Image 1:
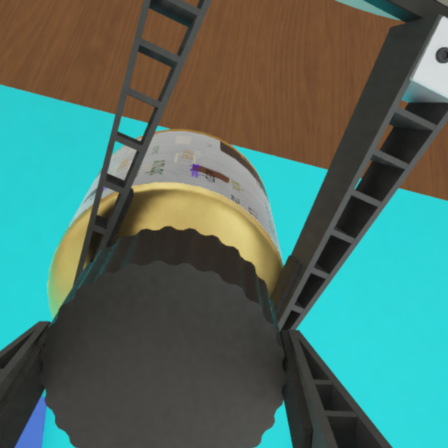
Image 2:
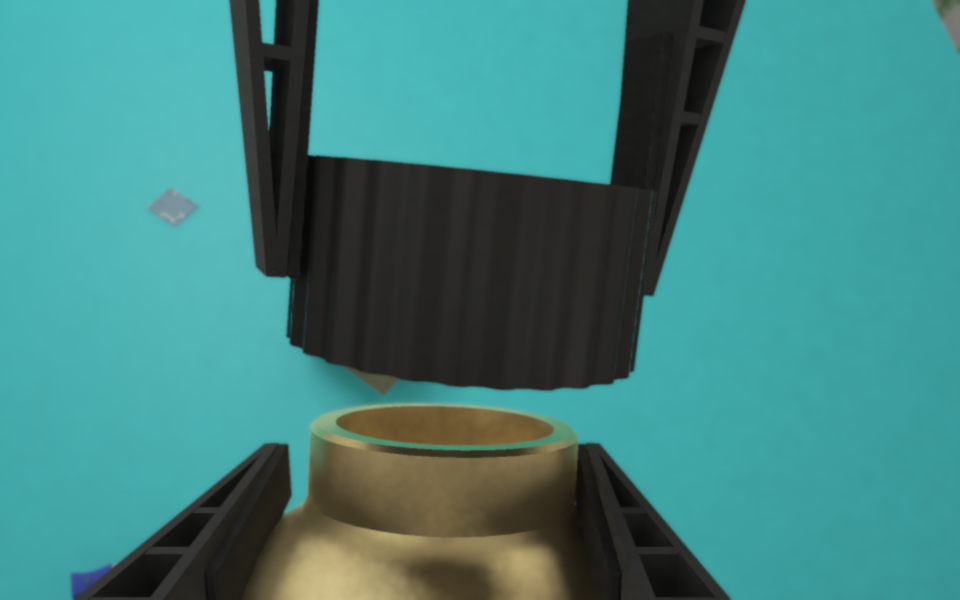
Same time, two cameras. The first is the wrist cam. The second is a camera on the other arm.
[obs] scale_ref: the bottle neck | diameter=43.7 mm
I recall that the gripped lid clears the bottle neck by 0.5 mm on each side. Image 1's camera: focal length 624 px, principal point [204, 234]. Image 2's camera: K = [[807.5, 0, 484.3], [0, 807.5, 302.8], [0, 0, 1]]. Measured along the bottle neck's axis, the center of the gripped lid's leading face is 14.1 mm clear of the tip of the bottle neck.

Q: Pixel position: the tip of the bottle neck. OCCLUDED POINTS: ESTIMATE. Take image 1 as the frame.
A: [160, 345]
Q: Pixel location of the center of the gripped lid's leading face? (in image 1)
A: [171, 326]
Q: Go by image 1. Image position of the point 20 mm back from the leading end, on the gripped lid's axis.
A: [164, 366]
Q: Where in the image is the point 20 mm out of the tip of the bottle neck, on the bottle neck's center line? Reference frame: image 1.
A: [153, 392]
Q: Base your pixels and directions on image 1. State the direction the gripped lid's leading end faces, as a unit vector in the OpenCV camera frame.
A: [0.02, -0.28, 0.96]
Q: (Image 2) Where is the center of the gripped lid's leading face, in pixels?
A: [461, 346]
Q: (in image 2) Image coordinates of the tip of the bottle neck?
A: [445, 423]
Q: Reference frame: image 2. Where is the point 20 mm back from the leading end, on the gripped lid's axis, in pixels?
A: [475, 208]
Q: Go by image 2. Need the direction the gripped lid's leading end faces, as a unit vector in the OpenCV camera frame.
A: [-0.10, 0.99, 0.14]
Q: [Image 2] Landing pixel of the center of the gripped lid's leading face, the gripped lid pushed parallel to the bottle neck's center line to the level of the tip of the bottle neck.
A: [457, 442]
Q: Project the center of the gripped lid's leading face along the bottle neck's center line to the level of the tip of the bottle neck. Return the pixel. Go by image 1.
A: [175, 297]
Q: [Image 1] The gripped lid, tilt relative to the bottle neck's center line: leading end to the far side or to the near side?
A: far side
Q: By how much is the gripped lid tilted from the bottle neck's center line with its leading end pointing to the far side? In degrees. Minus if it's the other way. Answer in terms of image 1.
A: 7
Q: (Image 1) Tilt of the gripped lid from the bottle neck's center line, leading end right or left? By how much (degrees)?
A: right, 1 degree
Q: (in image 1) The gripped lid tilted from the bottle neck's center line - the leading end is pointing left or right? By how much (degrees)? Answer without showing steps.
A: right, 1 degree
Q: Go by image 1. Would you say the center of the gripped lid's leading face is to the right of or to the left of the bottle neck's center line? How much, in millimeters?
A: right, 2 mm
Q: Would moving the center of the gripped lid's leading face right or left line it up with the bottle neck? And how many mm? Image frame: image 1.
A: left, 2 mm
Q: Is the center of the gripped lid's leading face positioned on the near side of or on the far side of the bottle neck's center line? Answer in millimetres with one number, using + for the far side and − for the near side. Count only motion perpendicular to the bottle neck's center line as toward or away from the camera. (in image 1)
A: -15
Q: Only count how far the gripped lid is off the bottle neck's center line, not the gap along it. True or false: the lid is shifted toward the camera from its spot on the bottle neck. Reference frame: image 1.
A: True
